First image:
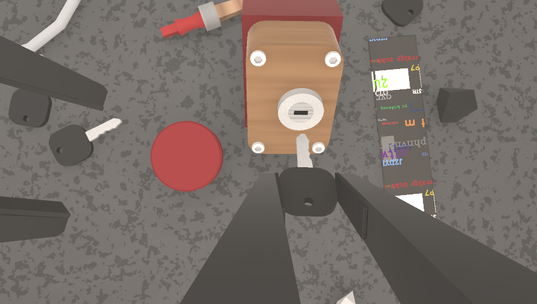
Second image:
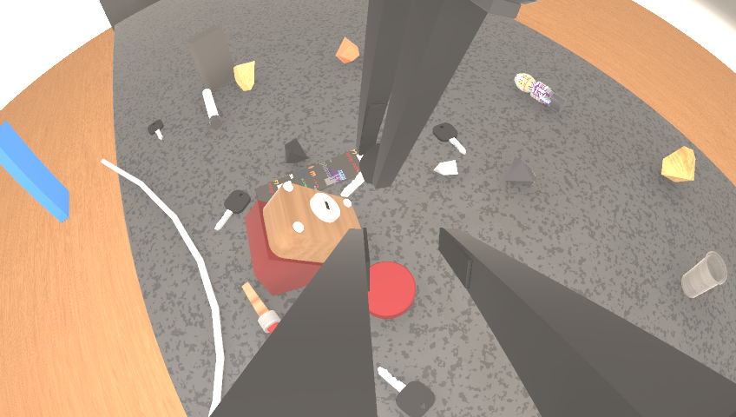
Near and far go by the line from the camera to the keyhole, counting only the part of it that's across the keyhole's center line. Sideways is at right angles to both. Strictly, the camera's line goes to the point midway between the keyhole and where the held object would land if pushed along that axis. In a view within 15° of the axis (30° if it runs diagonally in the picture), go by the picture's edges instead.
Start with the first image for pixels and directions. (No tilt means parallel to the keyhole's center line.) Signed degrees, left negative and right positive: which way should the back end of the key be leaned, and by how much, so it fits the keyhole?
+2°
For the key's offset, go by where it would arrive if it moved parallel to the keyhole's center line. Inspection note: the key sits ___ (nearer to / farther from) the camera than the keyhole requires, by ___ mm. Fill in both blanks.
Farther from, 4.2 mm
